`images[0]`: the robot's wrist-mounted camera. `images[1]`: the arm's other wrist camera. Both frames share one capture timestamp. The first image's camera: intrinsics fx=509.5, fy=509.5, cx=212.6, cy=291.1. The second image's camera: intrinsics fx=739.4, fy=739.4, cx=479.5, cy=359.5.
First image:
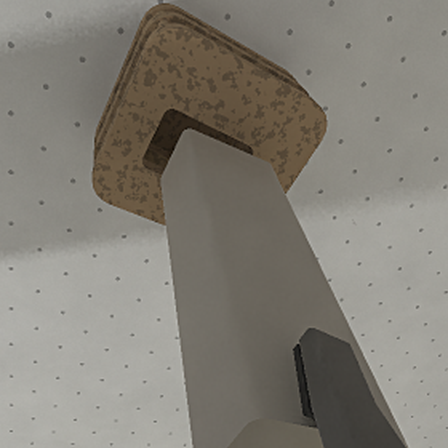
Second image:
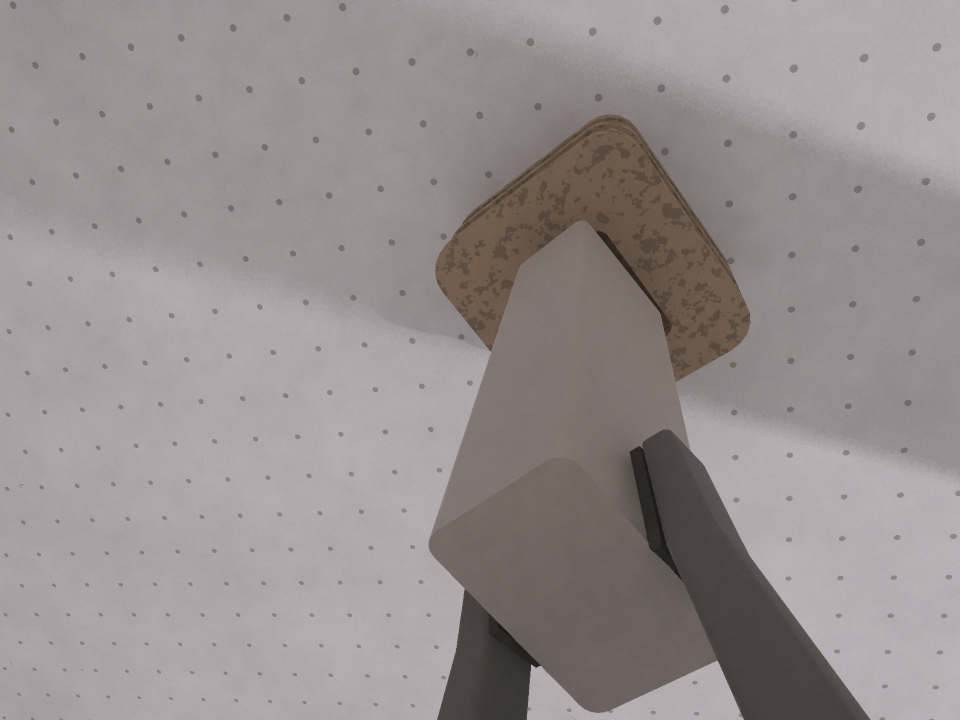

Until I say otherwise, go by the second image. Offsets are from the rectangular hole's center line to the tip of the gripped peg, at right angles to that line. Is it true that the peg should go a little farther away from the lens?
Yes

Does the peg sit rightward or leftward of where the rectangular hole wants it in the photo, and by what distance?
Leftward, 4.0 mm

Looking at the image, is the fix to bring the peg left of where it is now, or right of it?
The fix is to bring it right.

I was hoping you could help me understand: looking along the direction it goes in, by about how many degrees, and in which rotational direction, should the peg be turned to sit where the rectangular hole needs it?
2° clockwise

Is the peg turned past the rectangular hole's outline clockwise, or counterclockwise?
counterclockwise
